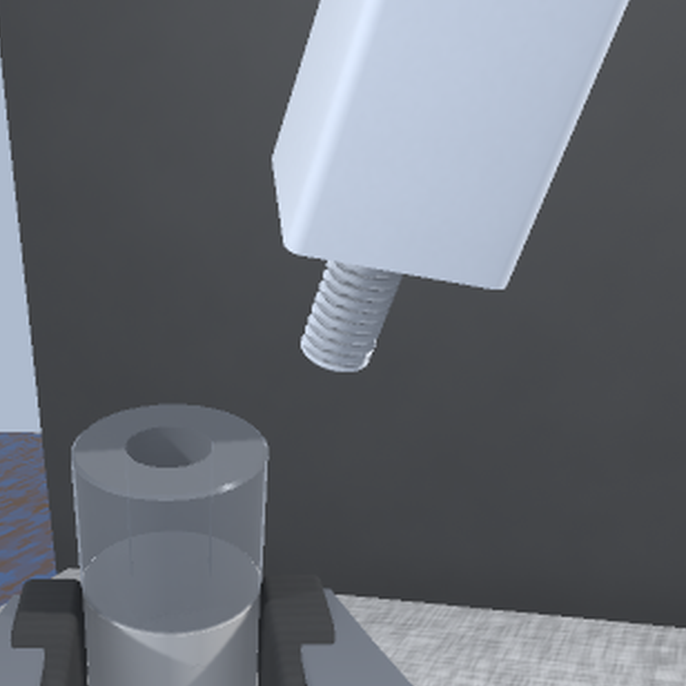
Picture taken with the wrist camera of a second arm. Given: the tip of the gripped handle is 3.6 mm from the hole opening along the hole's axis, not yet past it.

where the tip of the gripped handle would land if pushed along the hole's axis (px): (331, 383)
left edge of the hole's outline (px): (125, 445)
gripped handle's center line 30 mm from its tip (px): (439, 61)

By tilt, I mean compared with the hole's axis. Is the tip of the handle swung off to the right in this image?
No.

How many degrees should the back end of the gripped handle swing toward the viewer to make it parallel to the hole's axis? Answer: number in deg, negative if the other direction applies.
-8

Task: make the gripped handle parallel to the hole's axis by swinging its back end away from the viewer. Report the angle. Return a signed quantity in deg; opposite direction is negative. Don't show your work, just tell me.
8

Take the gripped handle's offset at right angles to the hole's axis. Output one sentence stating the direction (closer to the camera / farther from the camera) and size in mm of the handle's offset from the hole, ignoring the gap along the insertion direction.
The handle is 15.4 mm farther from the camera.

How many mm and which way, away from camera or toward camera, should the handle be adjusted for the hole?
15.4 mm toward the camera.

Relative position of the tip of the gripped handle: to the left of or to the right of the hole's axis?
right

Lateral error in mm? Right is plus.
17.0 mm
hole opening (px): (168, 446)
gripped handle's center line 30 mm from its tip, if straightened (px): (362, 41)
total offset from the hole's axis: 22.9 mm
